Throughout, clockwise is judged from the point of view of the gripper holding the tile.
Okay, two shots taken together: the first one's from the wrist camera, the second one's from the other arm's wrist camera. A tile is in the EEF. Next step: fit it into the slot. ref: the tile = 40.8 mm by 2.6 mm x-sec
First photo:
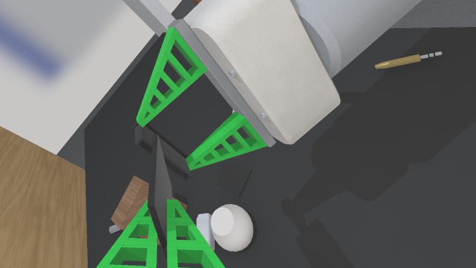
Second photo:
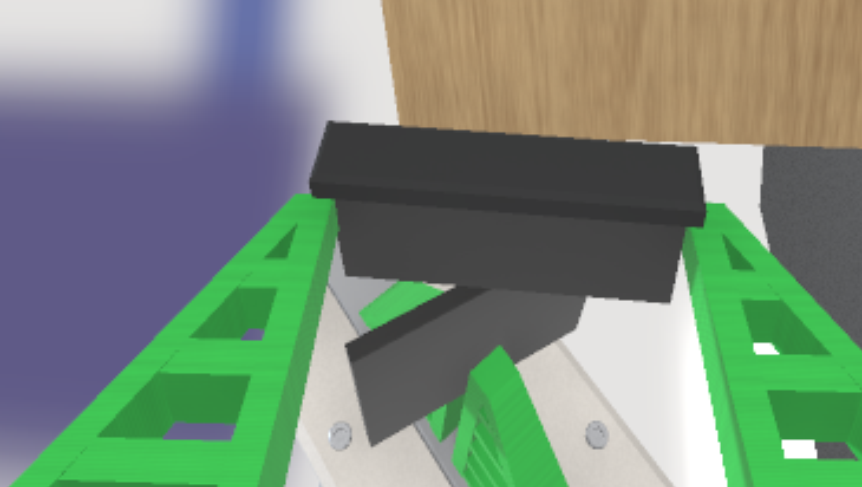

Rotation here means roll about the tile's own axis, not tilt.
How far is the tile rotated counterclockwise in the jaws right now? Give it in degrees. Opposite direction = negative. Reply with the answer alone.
12
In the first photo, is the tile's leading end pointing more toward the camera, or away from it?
Away
